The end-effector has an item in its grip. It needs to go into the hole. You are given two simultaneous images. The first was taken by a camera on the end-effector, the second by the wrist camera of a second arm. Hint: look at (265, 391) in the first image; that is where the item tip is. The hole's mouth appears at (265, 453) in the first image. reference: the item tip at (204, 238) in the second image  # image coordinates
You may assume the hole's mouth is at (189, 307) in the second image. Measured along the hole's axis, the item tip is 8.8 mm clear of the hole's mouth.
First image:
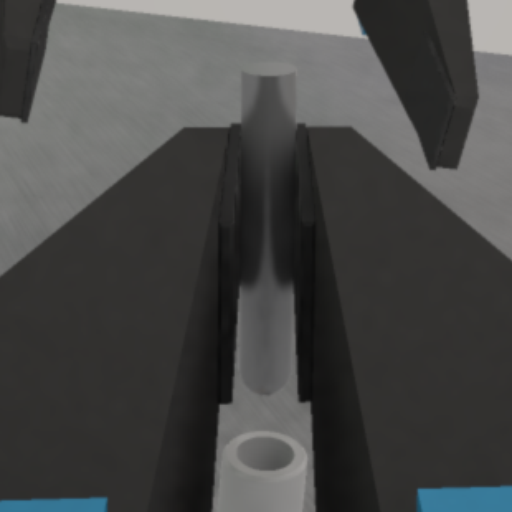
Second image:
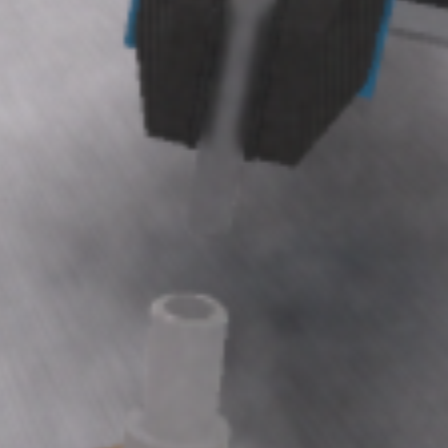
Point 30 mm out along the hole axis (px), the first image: (289, 206)
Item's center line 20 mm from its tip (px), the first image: (267, 223)
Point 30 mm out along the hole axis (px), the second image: (213, 81)
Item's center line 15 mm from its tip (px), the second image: (225, 127)
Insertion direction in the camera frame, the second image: [-0.12, 0.92, 0.38]
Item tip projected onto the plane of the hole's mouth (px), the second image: (197, 301)
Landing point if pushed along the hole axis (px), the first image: (258, 463)

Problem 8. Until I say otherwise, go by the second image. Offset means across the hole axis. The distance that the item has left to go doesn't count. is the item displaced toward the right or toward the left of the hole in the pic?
toward the right

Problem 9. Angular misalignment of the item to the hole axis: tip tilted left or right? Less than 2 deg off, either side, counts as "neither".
Left

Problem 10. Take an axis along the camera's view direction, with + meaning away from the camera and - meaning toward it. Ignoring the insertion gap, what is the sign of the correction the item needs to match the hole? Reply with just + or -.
-
